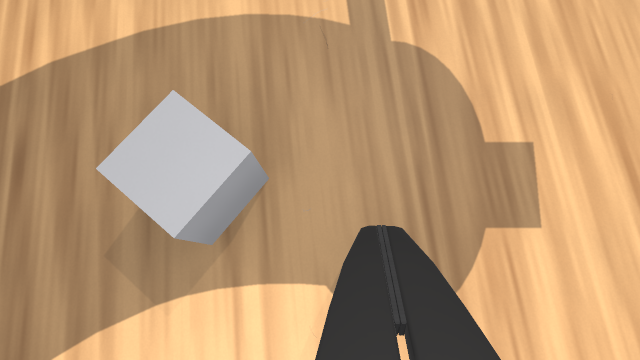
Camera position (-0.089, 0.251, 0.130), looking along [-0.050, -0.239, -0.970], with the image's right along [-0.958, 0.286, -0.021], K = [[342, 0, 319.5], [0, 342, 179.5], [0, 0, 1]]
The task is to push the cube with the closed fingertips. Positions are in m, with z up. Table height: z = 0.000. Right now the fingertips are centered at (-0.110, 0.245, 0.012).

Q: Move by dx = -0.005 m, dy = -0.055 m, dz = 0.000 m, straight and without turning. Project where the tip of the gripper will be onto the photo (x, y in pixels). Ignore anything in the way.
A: (344, 87)

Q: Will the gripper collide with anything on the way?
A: No
